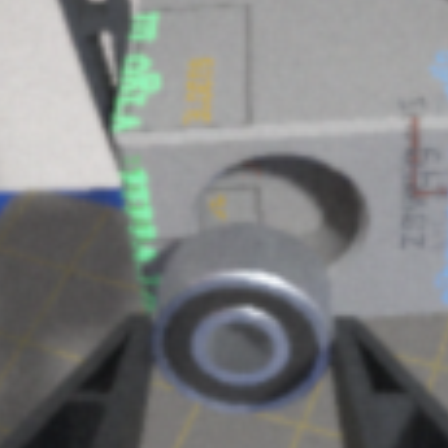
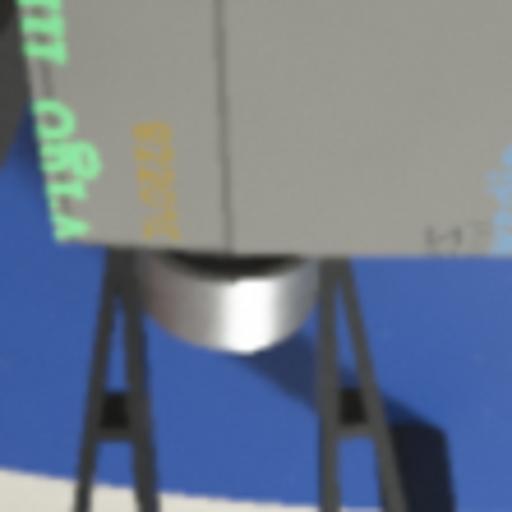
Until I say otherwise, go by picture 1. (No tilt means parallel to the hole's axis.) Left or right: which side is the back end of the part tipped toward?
Left

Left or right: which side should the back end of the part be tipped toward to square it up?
Right

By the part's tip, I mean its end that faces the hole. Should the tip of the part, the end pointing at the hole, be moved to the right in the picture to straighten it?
No

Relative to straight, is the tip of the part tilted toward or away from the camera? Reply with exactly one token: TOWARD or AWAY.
AWAY

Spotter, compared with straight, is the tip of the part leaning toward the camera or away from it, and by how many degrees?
Away from the camera, 7°

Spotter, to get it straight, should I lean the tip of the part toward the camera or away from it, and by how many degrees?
Toward the camera, 7°

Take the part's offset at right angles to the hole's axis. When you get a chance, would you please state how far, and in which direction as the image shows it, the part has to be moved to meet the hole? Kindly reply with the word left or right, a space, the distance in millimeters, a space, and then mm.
right 4.5 mm

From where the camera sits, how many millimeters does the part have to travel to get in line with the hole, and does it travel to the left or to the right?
4.5 mm, to the right

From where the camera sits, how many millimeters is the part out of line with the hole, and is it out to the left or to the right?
4.5 mm, to the left
